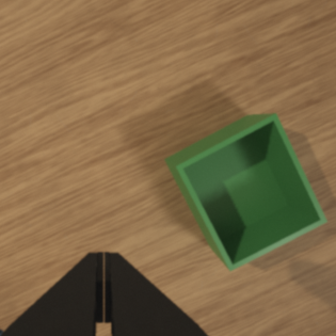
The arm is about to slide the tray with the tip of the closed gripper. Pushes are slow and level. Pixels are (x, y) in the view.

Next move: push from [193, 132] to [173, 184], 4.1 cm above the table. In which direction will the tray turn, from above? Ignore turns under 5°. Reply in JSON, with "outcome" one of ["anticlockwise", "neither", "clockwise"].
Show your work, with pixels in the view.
In the view, it goes mostly down.
The center of mass is at [237, 186]. Projected to the push's height, it's at [248, 192].
The push's line passes left of the center of mass.
Pushing down, left of the center of mass, turns it counterclockwise.
Answer: {"outcome": "anticlockwise"}
